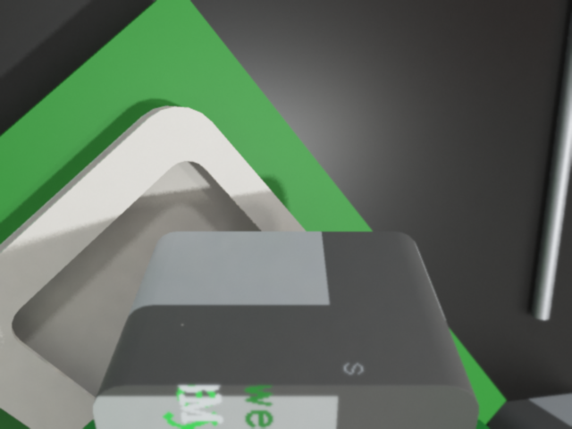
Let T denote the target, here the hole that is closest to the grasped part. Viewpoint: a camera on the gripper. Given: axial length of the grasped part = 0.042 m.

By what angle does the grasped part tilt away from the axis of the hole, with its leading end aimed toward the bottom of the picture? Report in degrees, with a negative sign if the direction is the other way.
-16
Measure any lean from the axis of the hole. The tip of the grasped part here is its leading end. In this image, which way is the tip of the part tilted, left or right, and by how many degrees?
Right, 22 degrees
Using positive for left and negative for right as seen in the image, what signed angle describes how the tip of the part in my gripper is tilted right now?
-22°
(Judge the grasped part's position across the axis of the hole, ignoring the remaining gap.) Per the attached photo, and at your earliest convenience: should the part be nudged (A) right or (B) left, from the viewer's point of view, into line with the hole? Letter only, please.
B
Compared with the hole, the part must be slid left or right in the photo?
Left
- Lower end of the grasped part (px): (286, 336)
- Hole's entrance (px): (182, 314)
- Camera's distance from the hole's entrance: 13.7 cm
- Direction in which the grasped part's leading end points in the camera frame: [0.00, -0.47, 0.88]
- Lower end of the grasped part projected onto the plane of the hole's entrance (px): (260, 310)
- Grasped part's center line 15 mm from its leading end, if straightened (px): (315, 365)
